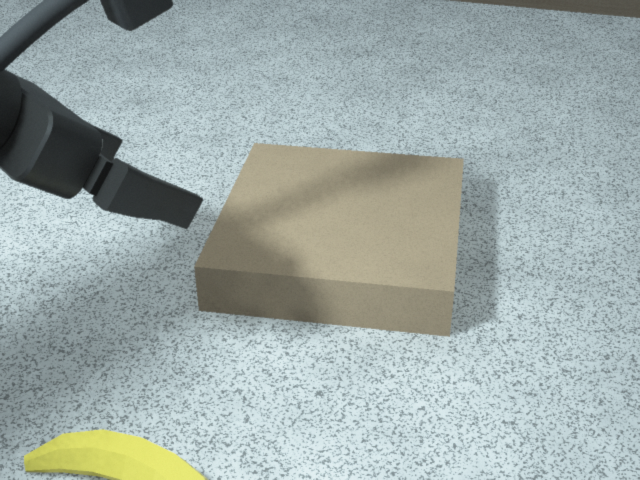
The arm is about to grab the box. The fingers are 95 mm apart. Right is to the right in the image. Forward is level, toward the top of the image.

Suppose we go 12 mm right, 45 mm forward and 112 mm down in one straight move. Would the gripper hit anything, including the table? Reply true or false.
true
